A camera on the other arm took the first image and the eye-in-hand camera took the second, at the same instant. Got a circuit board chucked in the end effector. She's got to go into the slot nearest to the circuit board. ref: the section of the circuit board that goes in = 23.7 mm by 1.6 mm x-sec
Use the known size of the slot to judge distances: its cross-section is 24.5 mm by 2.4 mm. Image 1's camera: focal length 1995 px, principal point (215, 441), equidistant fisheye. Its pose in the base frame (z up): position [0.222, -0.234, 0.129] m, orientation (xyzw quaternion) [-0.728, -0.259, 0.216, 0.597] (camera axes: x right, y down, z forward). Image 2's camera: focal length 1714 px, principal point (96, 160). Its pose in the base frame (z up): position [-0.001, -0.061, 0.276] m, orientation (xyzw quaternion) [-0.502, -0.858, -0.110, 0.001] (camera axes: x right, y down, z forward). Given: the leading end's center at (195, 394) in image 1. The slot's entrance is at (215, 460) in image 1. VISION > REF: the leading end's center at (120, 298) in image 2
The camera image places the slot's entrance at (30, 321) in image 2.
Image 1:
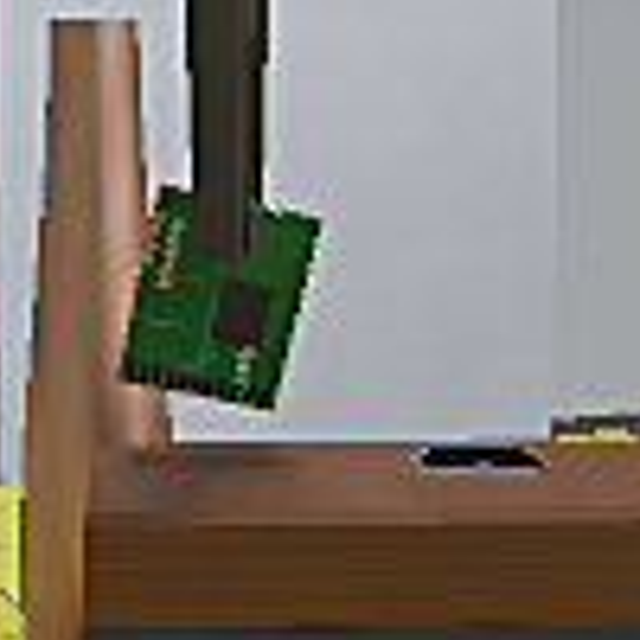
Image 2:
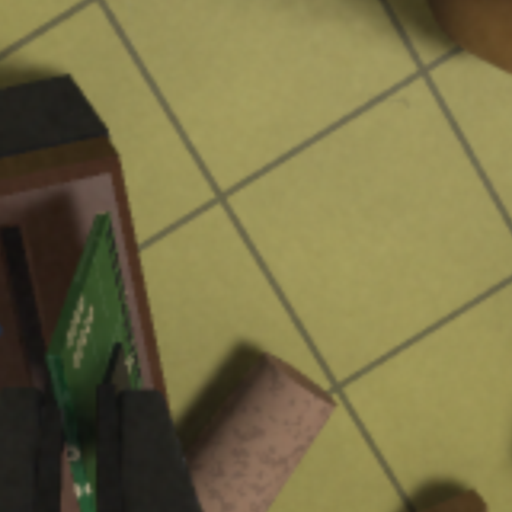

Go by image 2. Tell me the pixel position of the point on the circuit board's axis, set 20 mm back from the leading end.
(92, 390)

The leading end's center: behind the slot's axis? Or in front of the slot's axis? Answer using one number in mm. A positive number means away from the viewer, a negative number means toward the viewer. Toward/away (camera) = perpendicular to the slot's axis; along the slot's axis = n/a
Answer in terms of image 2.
-1.2

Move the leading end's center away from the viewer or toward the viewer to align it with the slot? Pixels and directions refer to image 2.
away

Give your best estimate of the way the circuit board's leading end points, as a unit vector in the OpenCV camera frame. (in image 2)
[0.17, -0.44, 0.88]

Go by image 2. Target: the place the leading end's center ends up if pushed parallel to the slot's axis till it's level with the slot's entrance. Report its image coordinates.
(112, 281)

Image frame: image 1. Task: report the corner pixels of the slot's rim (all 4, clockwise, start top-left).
(130, 460), (300, 458), (301, 461), (130, 463)

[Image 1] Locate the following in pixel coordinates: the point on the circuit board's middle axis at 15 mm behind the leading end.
(216, 305)

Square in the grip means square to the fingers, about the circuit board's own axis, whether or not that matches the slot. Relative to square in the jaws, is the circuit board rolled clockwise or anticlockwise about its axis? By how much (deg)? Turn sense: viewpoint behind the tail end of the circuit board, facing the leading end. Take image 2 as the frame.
11.2° anticlockwise

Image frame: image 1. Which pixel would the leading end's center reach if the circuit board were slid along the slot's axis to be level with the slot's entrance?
(195, 446)

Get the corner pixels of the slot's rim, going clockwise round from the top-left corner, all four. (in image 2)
(0, 230), (19, 225), (59, 411), (40, 415)

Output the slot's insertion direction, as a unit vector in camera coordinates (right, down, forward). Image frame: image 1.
[0.00, 0.98, 0.19]

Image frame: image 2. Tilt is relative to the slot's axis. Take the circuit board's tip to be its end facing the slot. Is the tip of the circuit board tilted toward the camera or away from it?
toward

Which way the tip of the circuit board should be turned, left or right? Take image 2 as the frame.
It should be turned to the left.

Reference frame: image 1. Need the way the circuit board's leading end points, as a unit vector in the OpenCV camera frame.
[-0.21, 0.85, 0.48]

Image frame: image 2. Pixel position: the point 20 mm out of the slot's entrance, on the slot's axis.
(43, 371)

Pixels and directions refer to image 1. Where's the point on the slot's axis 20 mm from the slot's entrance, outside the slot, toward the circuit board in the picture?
(215, 322)
